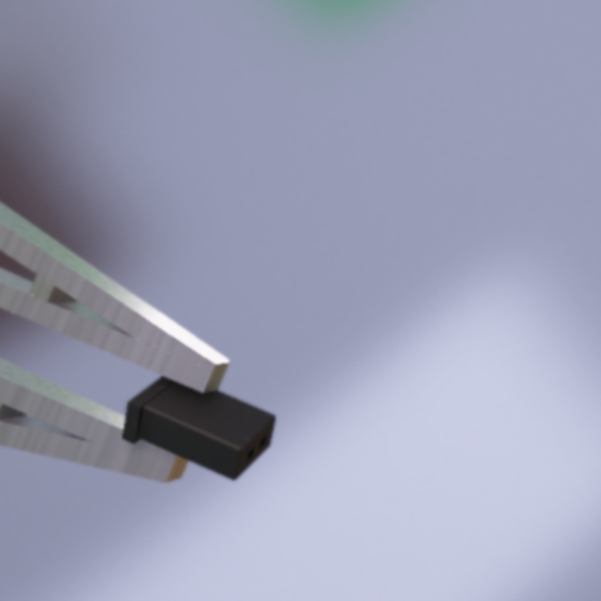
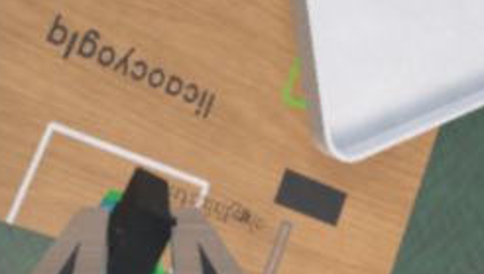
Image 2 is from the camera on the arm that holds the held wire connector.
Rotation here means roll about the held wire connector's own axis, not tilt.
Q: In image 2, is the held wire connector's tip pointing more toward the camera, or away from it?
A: away
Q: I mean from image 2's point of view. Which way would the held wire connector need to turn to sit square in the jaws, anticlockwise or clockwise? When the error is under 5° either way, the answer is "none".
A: anticlockwise
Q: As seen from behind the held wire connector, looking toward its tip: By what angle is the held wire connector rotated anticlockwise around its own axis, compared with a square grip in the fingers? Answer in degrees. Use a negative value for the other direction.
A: -26
